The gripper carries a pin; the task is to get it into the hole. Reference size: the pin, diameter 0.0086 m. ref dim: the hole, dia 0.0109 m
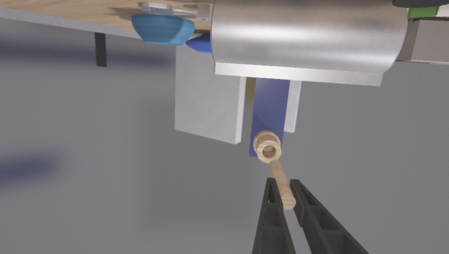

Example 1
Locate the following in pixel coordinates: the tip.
(274, 165)
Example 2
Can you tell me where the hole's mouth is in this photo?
(269, 151)
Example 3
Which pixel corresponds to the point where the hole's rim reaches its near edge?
(267, 145)
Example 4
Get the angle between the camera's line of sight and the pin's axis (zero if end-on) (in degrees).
23.7°
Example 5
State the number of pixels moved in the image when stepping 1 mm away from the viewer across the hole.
1.2
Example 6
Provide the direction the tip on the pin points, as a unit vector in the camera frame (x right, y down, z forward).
[0.06, -0.24, 0.97]
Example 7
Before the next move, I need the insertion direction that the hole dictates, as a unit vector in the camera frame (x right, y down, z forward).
[0.06, -0.24, 0.97]
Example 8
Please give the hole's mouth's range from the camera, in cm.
20.4 cm
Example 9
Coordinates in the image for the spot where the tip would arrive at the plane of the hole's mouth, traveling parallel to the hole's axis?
(270, 152)
